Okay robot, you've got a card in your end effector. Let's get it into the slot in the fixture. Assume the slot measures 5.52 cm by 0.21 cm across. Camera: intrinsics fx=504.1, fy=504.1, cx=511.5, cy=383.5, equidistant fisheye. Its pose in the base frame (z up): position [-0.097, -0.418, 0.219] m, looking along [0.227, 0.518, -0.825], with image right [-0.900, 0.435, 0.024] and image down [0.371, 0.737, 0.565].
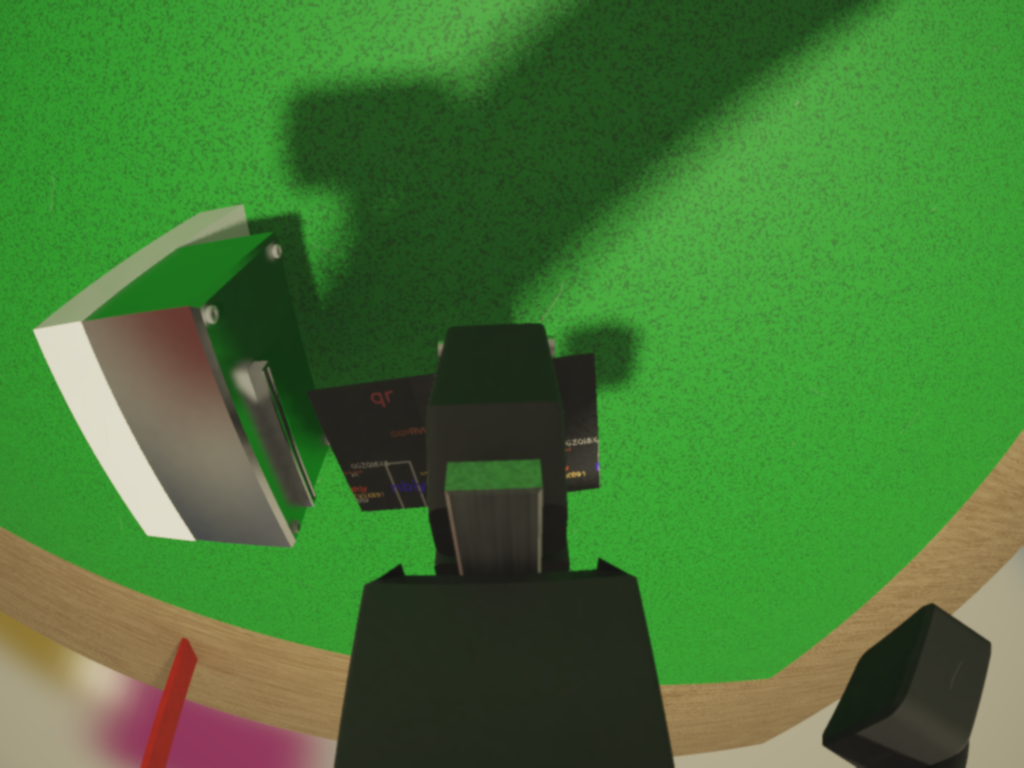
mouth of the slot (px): (291, 440)
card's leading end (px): (335, 457)
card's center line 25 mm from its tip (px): (406, 450)
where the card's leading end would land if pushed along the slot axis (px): (299, 457)
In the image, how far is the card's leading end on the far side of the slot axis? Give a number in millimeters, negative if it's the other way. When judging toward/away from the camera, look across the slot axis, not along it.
6.0
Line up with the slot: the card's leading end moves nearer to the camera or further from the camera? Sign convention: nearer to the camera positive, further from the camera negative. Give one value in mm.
6.0
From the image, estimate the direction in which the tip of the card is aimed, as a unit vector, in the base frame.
[0.95, -0.31, 0.00]
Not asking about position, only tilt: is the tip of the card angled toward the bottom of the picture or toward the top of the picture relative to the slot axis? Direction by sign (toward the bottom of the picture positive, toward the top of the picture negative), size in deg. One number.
4.5
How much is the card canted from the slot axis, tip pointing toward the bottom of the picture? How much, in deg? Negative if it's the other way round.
4.5
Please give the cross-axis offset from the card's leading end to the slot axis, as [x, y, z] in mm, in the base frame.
[-3.3, -7.3, 0.9]
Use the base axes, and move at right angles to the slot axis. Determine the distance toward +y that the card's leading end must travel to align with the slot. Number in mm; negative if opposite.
-7.3
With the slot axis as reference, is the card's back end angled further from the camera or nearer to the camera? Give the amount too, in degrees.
4.2° nearer
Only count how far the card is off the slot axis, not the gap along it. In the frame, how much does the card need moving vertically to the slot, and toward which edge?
5.5 mm, toward the top edge
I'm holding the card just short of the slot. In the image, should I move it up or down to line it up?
up
